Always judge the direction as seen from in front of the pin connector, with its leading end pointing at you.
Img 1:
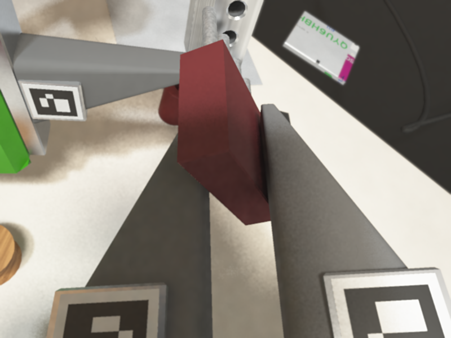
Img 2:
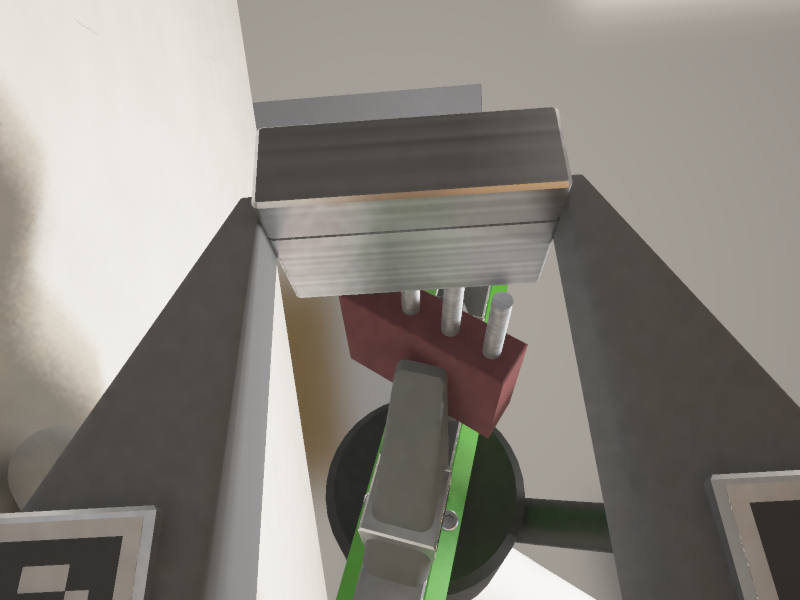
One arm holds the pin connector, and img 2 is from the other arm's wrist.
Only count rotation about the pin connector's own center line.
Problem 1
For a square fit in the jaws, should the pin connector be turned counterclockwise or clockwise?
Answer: Counterclockwise
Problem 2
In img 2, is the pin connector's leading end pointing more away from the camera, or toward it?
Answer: Toward
